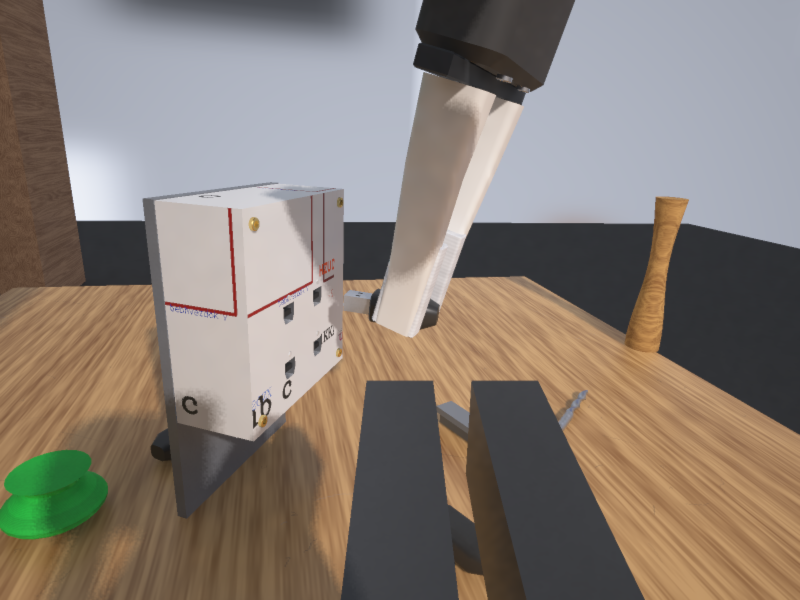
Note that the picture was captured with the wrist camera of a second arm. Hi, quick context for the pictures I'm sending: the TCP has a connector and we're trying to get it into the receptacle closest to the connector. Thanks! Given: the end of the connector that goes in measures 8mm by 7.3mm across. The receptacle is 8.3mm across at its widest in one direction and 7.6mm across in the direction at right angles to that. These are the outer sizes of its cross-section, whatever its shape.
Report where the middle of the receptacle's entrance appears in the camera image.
(317, 296)
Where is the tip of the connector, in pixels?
(345, 300)
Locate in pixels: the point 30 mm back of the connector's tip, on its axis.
(414, 311)
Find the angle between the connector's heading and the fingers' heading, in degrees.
78°
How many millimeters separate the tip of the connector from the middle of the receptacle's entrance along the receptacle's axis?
13.5 mm
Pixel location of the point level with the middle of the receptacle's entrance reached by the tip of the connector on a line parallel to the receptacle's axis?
(317, 296)
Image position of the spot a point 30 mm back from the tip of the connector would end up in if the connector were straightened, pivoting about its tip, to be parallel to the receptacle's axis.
(413, 310)
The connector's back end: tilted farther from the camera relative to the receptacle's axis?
yes
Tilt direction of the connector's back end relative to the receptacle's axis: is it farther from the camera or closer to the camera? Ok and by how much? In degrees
farther, 7°
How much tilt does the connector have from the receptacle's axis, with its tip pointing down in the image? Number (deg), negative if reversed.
-1
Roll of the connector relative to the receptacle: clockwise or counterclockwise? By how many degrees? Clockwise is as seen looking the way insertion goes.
0°
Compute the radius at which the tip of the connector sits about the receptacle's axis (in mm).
0.0 mm
